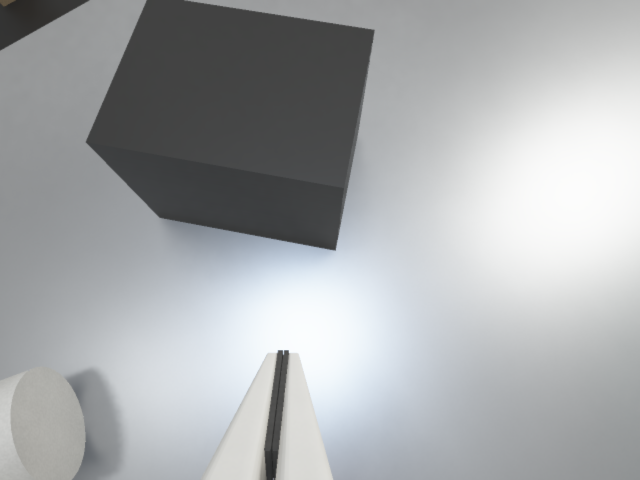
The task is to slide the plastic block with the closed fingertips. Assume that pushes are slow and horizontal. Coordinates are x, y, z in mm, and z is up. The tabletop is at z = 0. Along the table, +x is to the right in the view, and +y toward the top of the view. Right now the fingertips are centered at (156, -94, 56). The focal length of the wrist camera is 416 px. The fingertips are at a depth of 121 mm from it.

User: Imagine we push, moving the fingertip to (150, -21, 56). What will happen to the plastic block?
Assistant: It slides, and turns counterclockwise by about 10° (seen from above).

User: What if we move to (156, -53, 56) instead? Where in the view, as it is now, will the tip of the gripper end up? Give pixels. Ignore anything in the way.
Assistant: (287, 234)

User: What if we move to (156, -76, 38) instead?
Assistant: (289, 314)

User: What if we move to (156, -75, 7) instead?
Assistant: (294, 322)

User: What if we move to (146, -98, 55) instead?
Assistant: (250, 381)

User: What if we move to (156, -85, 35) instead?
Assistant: (289, 340)

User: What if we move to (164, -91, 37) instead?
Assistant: (312, 357)

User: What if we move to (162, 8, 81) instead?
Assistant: (306, 20)
